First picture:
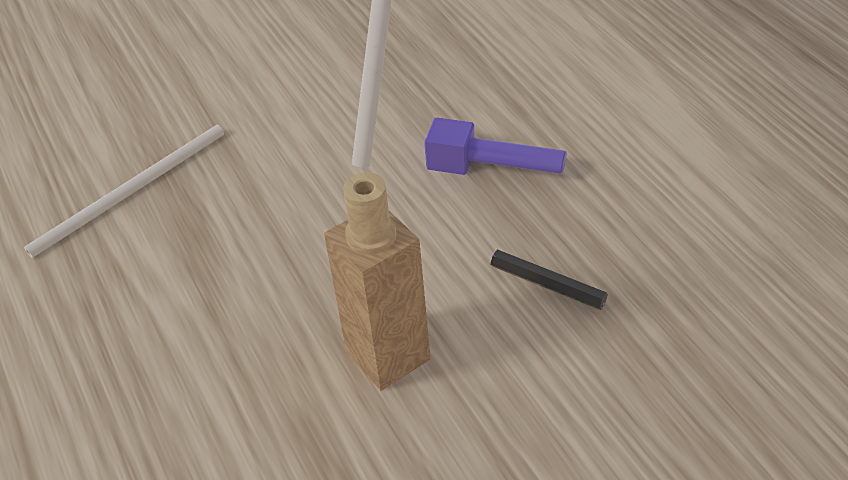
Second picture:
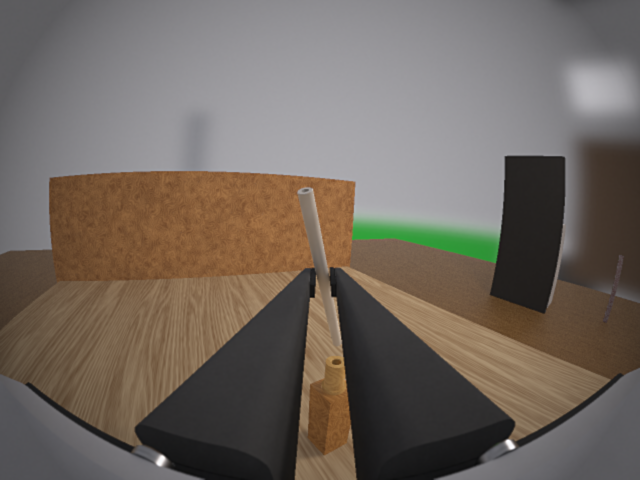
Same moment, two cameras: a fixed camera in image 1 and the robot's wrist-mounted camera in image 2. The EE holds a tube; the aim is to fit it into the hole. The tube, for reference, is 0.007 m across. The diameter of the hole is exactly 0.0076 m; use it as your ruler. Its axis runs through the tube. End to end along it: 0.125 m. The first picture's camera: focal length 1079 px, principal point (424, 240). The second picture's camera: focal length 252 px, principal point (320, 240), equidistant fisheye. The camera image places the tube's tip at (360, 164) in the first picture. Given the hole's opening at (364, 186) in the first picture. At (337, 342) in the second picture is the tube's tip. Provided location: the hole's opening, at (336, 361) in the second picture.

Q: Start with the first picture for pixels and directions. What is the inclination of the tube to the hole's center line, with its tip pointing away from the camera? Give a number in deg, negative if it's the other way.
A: -26
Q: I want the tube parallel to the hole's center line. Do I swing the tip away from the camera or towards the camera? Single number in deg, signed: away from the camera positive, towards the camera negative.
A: 26
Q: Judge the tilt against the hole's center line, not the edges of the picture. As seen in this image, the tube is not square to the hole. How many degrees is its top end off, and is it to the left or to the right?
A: 15 degrees, to the right
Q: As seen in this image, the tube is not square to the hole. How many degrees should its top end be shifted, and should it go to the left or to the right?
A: 15 degrees, to the left
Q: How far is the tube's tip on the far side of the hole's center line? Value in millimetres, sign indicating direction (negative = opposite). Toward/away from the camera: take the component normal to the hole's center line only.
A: -4
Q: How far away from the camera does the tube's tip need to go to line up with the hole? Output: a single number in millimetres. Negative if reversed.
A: 4
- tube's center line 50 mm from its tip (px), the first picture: (377, 31)
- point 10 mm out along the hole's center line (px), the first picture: (361, 167)
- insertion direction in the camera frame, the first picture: [0.06, 0.68, 0.73]
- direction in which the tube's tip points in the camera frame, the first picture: [-0.14, 0.93, 0.33]
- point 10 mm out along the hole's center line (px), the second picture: (337, 351)
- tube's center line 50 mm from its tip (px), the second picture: (328, 302)
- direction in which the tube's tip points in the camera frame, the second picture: [0.16, 0.80, 0.58]
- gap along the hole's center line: 16 mm
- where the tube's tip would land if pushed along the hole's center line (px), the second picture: (335, 358)
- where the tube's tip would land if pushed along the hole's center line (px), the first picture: (365, 194)
